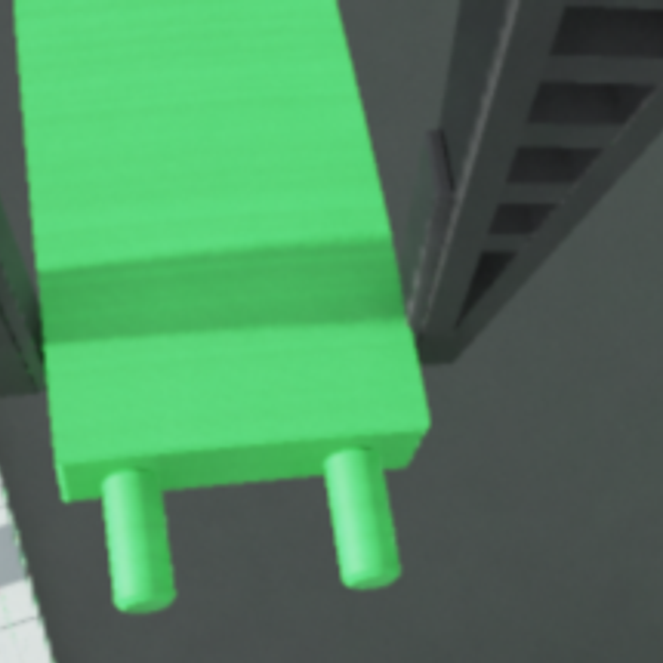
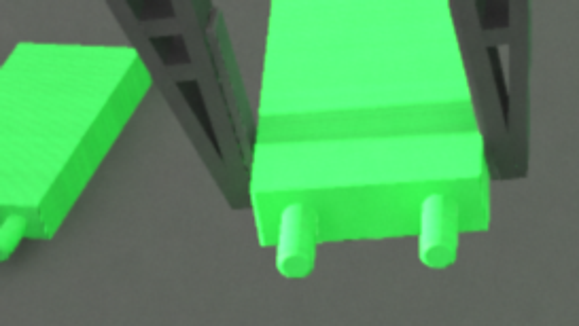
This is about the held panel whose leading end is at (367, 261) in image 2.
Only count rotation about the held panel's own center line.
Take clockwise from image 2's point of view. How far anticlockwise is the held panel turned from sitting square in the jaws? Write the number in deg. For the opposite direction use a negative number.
-5.1
